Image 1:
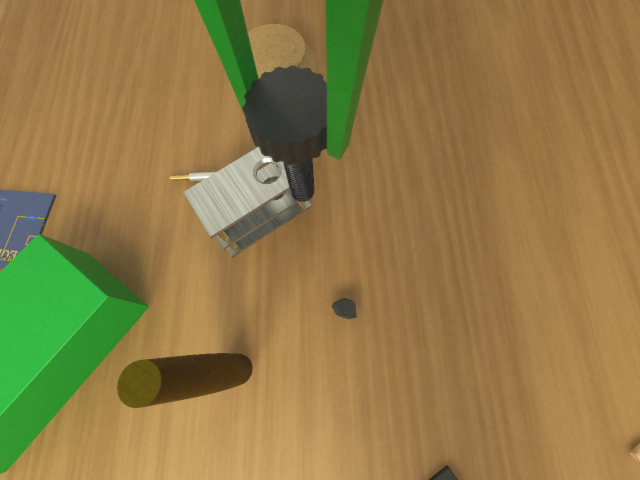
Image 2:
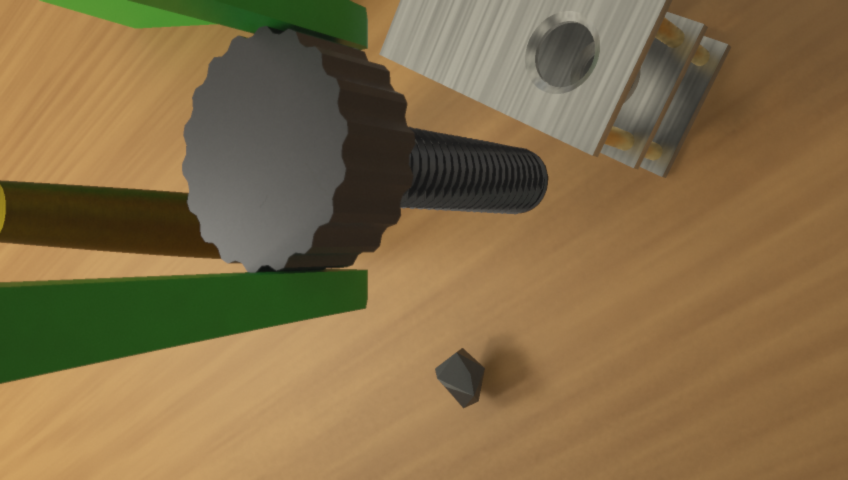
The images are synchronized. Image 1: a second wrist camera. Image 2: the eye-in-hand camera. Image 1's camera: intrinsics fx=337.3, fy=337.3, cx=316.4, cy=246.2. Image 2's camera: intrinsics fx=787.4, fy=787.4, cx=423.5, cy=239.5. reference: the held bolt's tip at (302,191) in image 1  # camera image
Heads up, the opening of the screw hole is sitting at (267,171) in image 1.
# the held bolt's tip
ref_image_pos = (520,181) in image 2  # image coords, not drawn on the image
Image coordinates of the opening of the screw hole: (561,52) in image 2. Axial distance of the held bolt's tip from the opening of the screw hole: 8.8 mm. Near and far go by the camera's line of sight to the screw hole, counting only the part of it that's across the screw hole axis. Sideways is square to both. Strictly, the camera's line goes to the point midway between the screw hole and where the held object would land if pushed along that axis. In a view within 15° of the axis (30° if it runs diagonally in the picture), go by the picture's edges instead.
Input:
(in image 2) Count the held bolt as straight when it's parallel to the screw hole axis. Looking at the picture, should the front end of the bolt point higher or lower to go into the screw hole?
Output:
lower
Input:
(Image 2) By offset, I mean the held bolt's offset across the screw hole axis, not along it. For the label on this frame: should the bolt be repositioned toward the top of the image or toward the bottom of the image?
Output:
Top
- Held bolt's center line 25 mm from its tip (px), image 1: (299,171)
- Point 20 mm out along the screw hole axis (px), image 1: (261,154)
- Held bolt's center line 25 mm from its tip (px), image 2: (461,174)
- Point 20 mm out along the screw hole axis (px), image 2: (520,31)
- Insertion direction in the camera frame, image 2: [0.60, 0.05, 0.80]
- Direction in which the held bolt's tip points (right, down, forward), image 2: [0.60, 0.00, 0.80]
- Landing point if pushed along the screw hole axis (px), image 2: (538,185)
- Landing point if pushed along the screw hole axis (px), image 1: (303,197)
